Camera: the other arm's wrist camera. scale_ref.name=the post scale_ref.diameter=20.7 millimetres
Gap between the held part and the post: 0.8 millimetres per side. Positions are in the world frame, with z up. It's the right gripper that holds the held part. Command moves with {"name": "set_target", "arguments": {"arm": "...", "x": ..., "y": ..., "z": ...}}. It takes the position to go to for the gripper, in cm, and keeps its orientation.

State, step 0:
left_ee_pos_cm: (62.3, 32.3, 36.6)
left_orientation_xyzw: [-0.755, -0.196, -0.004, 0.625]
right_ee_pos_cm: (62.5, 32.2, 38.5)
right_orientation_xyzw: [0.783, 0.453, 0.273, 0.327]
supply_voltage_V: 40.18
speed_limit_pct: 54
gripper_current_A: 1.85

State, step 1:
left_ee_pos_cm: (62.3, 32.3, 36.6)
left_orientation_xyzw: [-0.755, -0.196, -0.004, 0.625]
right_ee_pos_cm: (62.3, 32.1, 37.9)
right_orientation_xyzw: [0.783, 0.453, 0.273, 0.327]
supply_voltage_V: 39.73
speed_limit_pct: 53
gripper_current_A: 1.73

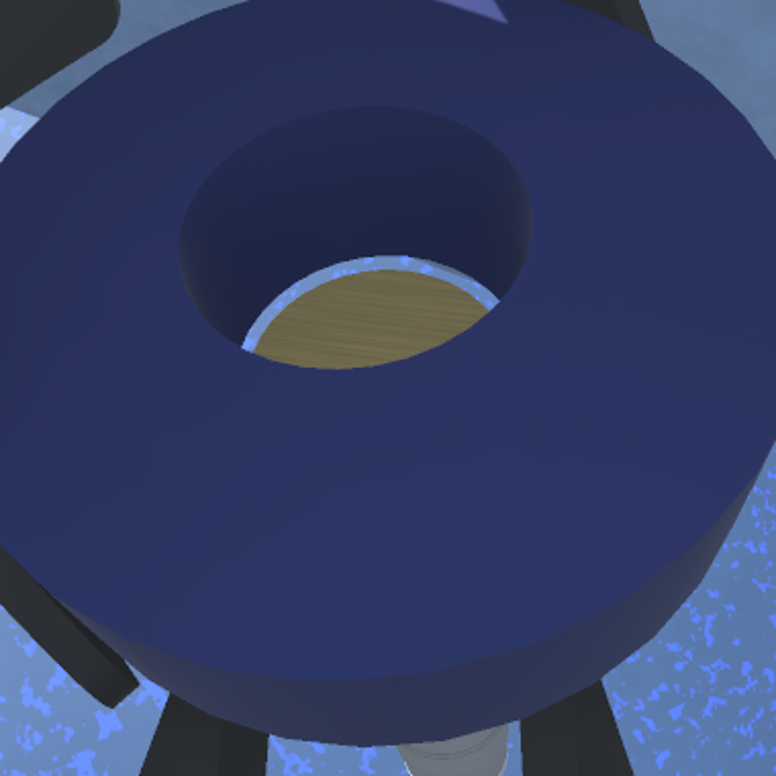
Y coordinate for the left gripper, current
32.3
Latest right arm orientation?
[0.783, 0.453, 0.273, 0.327]
